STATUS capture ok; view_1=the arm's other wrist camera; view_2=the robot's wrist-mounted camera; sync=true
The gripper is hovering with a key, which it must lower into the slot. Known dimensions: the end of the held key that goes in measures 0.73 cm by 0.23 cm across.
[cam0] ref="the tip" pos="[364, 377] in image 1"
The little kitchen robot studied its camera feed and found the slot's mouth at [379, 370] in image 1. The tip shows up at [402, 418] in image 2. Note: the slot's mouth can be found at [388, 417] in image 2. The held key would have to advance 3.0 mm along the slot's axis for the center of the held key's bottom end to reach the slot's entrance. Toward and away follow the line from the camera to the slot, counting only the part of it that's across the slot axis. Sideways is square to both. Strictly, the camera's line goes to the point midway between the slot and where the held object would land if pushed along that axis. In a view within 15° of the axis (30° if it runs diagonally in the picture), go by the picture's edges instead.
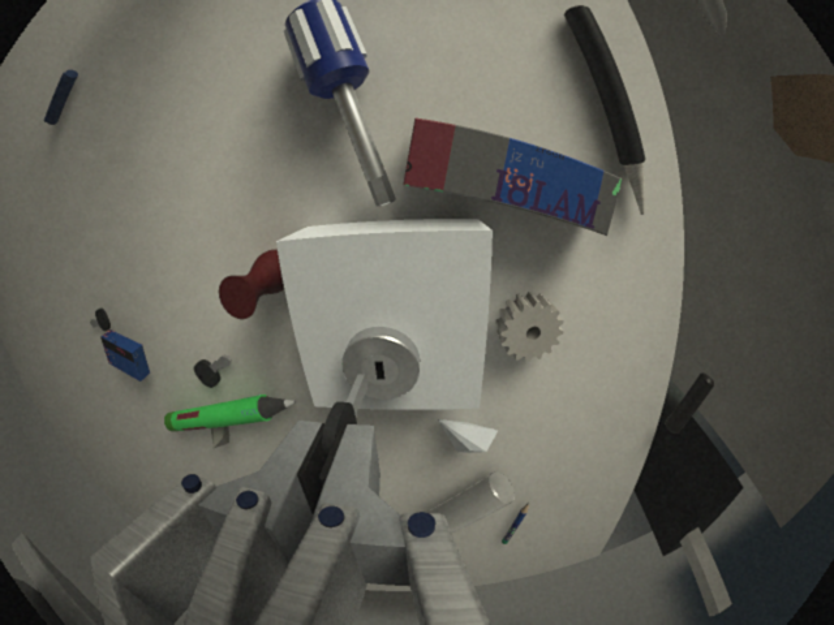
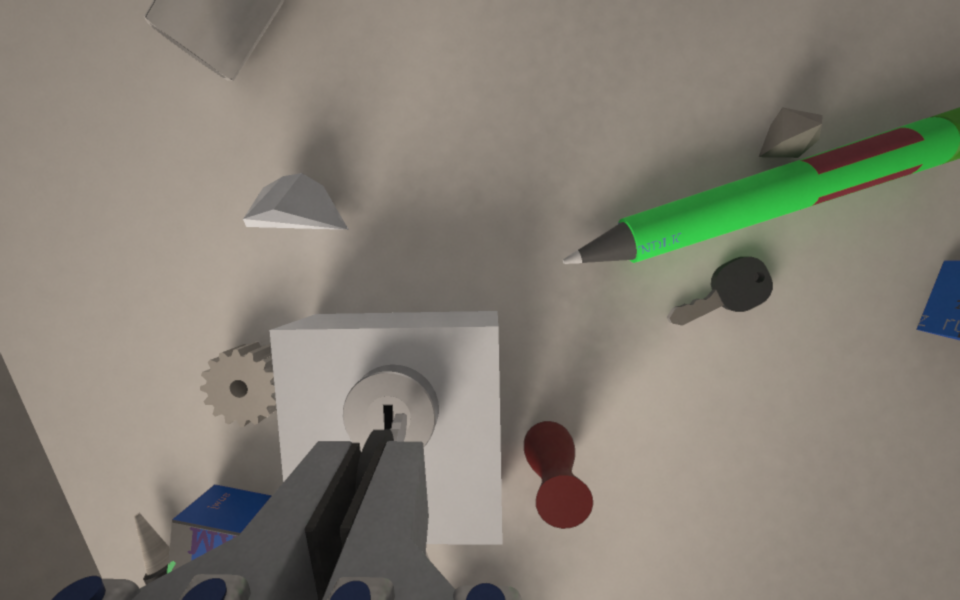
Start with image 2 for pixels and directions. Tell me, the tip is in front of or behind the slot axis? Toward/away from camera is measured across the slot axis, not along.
In front

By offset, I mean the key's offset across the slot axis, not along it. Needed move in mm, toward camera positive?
-3.5 mm

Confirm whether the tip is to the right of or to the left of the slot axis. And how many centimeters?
Right, 0.38 cm

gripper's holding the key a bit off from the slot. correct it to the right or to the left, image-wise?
to the left

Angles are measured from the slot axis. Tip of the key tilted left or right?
Left

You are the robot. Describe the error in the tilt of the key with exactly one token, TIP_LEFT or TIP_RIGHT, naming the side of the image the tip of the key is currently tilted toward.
TIP_LEFT
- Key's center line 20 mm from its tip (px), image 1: [349, 417]
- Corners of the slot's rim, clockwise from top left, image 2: [382, 404], [392, 404], [394, 430], [384, 430]
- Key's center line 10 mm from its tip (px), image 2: [395, 436]
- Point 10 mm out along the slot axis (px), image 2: [378, 434]
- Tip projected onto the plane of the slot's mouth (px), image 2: [405, 414]
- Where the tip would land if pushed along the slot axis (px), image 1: [366, 372]

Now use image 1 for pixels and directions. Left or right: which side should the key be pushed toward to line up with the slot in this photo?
right

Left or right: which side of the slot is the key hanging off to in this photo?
left

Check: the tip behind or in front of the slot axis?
Behind

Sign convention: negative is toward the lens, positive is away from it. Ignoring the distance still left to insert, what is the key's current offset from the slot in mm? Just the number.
2.5
